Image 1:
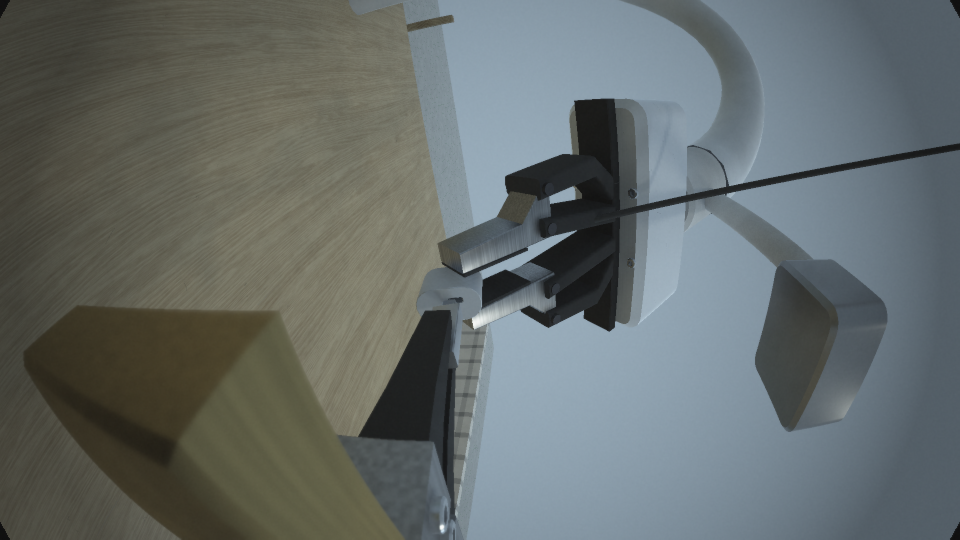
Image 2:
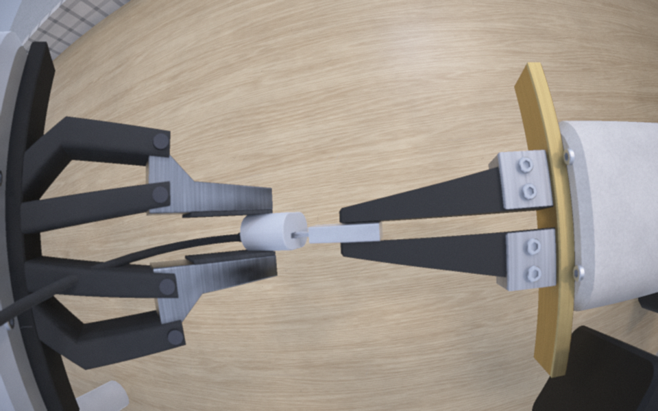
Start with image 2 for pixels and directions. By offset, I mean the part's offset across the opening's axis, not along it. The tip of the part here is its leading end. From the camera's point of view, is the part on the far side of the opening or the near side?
The far side
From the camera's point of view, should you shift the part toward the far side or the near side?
The near side
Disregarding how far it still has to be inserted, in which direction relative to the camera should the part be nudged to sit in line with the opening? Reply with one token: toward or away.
toward
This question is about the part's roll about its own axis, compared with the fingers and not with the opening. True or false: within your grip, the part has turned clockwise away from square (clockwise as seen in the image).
False
